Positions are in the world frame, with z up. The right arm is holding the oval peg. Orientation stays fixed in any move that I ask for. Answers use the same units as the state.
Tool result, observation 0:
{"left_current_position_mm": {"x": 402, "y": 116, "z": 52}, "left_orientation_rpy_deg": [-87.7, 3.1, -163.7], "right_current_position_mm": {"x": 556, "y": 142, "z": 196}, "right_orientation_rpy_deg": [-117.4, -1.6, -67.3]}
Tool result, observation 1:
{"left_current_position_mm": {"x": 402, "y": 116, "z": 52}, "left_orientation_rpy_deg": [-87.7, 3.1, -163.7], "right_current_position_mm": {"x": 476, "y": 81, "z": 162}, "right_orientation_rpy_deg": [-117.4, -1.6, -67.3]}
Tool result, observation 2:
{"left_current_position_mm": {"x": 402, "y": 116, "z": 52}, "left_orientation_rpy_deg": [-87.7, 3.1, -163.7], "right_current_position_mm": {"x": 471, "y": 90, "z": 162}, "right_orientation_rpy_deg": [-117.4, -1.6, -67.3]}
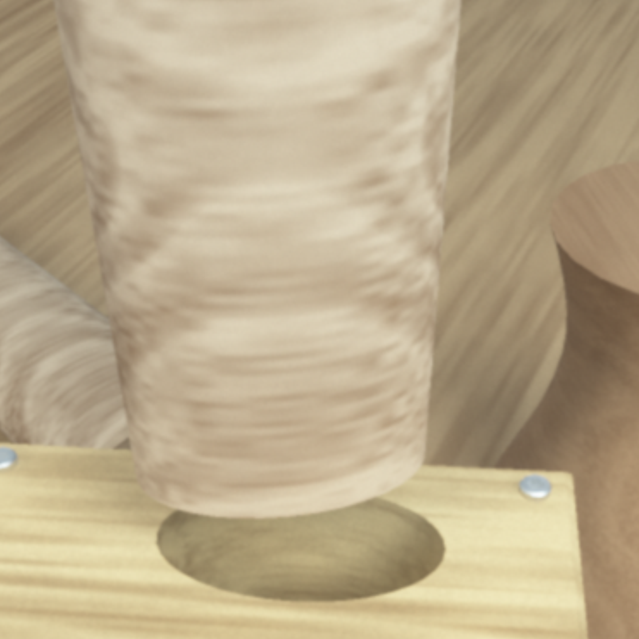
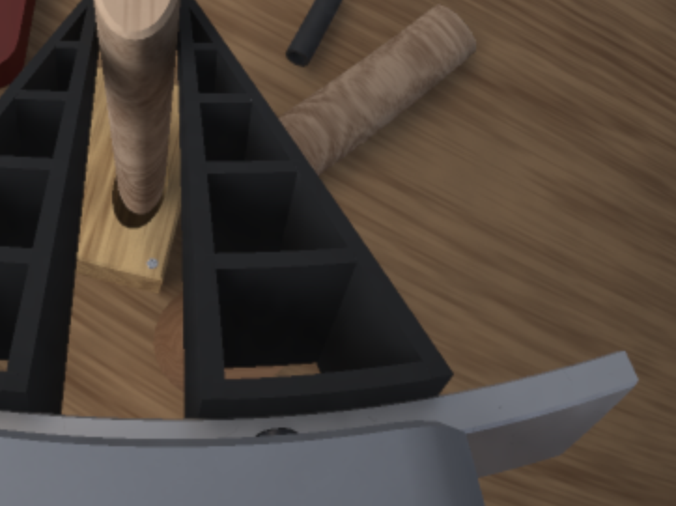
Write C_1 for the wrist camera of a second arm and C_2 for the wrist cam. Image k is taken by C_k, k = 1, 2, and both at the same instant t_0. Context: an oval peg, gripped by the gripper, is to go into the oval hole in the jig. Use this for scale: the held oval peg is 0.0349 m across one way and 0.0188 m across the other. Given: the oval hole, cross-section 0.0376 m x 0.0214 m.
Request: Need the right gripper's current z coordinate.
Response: 162
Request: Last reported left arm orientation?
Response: [-87.7, 3.1, -163.7]
